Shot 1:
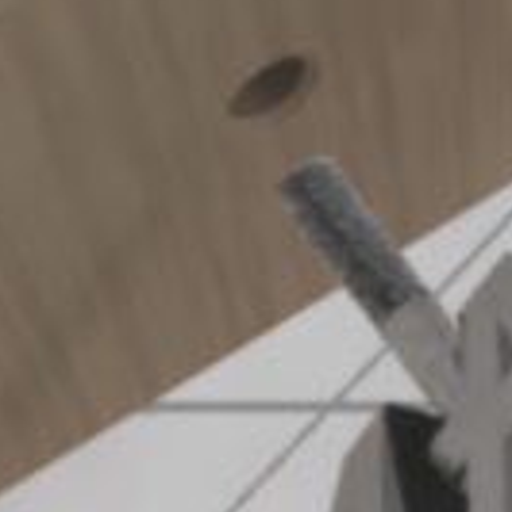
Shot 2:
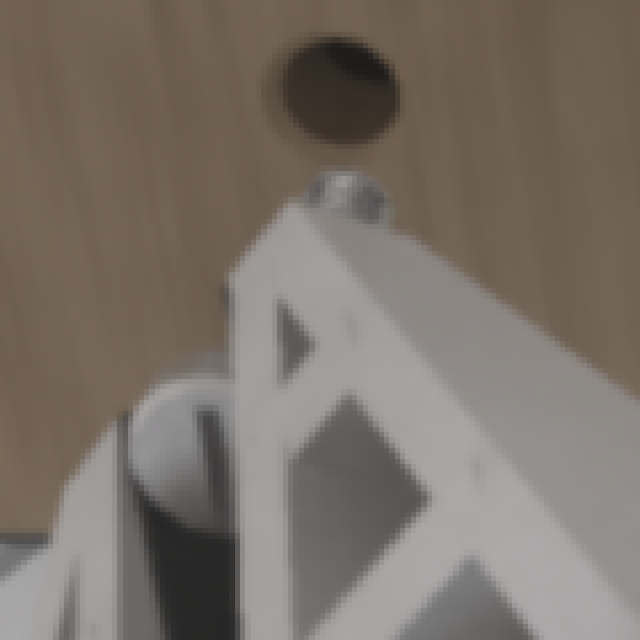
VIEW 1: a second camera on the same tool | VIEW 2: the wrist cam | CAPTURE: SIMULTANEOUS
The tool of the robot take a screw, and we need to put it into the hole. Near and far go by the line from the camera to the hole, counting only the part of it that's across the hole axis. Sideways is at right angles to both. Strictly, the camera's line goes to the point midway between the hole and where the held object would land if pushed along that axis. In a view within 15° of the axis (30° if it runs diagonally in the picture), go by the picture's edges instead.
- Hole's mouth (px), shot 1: [272, 95]
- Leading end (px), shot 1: [302, 177]
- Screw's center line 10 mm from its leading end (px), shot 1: [395, 299]
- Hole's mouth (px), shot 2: [336, 99]
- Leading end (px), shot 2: [349, 206]
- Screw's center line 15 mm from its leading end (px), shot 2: [262, 375]
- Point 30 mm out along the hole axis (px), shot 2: [153, 436]
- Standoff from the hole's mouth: 7.0 mm
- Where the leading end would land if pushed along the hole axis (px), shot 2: [385, 134]
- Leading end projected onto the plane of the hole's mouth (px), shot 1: [241, 96]
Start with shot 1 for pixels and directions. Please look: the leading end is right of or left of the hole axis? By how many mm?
1.6 mm left
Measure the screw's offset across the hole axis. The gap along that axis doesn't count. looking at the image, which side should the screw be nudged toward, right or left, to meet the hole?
right
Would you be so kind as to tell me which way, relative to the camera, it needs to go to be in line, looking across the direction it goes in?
Away from the camera
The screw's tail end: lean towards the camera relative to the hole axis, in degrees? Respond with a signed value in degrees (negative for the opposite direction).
0
